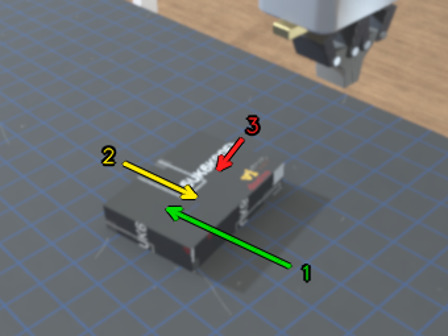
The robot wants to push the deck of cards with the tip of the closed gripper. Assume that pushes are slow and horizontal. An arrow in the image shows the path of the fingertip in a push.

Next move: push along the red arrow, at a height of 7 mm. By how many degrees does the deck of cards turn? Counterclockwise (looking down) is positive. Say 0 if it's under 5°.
0
